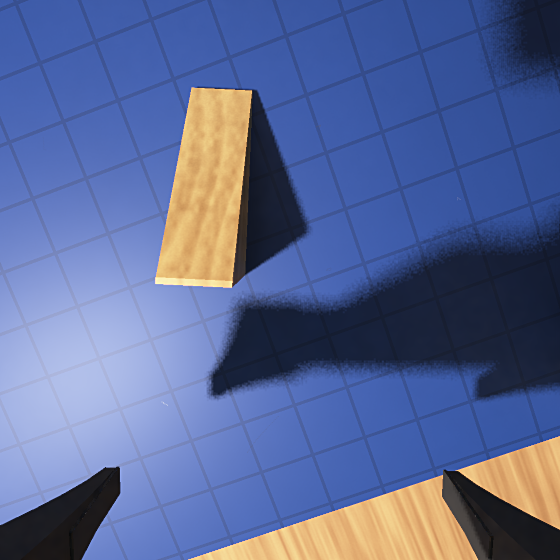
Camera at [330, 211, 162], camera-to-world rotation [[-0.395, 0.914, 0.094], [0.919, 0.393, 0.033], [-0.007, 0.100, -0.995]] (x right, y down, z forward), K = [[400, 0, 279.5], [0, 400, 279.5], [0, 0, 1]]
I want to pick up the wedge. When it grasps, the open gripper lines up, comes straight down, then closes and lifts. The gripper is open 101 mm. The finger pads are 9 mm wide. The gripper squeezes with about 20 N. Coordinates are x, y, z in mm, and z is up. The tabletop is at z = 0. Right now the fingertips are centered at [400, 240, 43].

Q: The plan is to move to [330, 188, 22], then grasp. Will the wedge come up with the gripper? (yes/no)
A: yes

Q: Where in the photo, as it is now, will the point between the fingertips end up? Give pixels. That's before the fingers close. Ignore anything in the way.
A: [223, 212]

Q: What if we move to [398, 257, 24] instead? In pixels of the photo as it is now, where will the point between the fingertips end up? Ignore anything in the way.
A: [324, 462]

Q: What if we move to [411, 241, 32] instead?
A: [271, 490]

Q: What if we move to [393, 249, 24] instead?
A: [311, 441]

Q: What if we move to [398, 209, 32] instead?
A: [199, 423]
